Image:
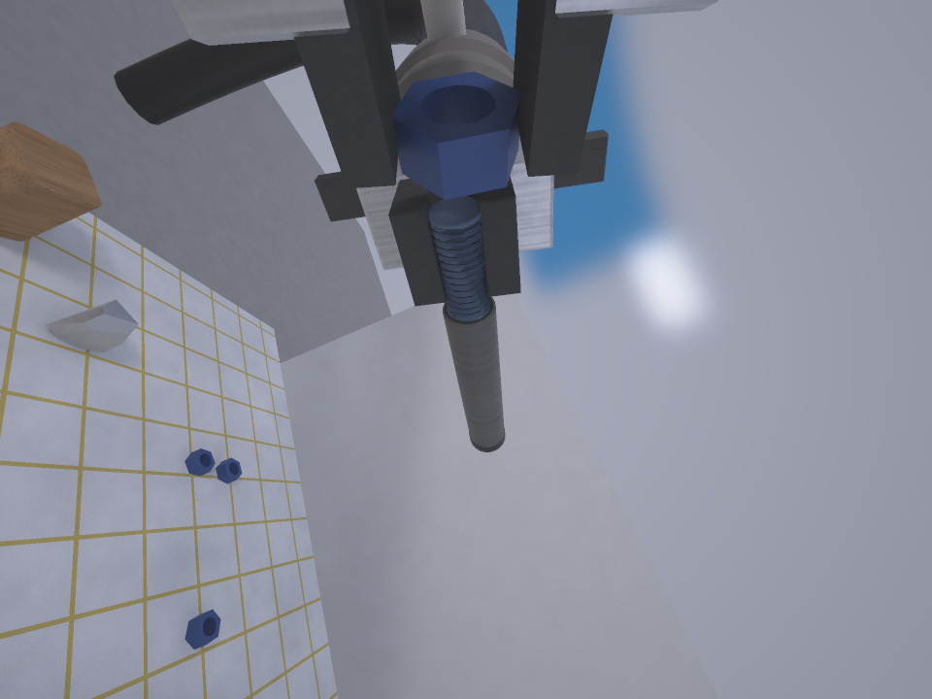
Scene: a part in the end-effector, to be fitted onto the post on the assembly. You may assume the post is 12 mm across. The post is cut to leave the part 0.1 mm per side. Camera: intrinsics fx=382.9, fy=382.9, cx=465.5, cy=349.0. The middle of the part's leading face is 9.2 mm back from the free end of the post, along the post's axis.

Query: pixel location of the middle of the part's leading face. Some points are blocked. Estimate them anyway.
(461, 162)
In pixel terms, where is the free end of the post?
(454, 210)
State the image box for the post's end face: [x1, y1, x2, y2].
[427, 195, 482, 226]
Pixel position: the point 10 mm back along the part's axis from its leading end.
(457, 105)
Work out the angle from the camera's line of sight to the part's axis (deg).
57
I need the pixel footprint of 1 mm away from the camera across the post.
2.6
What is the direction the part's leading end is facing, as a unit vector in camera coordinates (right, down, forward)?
[0.04, 0.52, 0.86]
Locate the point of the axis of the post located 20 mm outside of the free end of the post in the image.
(438, 98)
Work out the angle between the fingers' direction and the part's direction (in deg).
0
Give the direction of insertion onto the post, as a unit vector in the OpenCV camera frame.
[0.11, 0.63, 0.77]
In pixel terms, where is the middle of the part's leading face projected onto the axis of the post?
(448, 164)
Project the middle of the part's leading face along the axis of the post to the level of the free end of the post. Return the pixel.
(466, 208)
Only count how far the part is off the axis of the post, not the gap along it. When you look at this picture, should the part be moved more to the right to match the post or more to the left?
left
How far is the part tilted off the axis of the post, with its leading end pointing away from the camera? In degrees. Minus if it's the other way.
9
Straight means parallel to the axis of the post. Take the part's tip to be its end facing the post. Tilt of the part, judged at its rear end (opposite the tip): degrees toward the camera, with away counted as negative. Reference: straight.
9°
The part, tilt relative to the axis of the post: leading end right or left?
Left
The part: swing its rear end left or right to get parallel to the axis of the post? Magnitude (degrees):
3° left
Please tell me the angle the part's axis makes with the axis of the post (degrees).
9
